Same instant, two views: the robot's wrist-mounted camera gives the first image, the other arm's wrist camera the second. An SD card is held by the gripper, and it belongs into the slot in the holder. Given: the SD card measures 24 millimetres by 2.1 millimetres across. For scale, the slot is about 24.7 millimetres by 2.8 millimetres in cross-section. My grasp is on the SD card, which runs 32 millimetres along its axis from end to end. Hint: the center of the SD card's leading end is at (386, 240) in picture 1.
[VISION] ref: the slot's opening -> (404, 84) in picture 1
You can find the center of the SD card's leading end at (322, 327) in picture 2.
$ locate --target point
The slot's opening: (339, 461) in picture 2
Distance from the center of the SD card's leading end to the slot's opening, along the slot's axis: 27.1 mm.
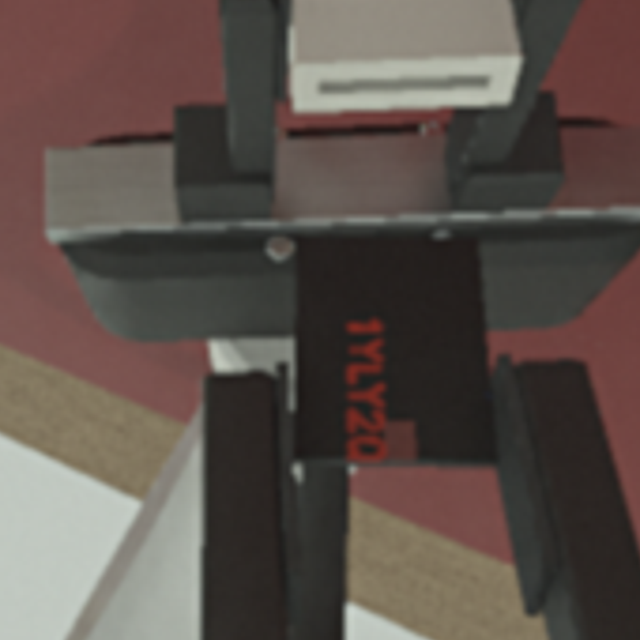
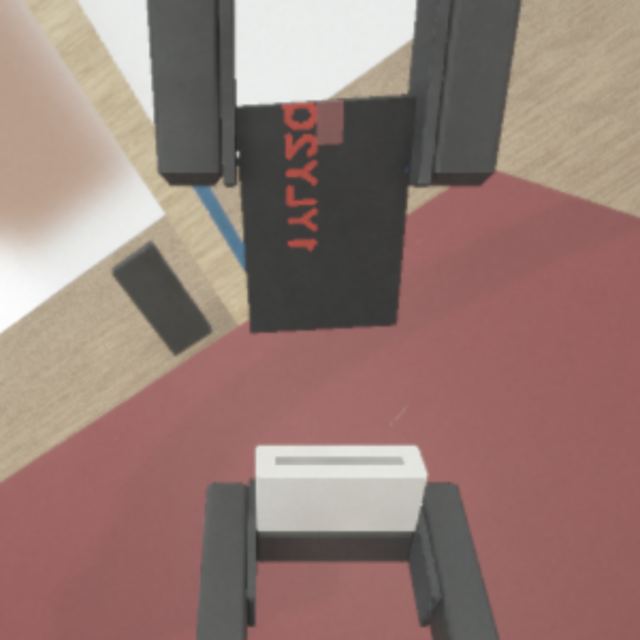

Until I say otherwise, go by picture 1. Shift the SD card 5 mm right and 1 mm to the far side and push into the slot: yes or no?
No. Swing the SD card's rear end 3° right, pivoting on its leading end. Then make that move, and push it straight in.

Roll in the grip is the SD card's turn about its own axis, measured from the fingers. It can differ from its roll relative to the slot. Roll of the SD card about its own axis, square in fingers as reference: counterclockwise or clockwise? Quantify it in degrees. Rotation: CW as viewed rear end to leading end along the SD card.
0°
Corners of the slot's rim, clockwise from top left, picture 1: (319, 81), (492, 74), (488, 88), (318, 94)
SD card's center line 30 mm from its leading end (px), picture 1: (393, 448)
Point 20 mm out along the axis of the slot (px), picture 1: (418, 197)
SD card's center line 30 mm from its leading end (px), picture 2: (324, 117)
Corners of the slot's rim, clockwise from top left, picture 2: (274, 456), (402, 456), (405, 465), (275, 465)
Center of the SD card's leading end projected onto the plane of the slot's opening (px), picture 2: (313, 459)
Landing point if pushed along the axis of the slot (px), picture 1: (370, 83)
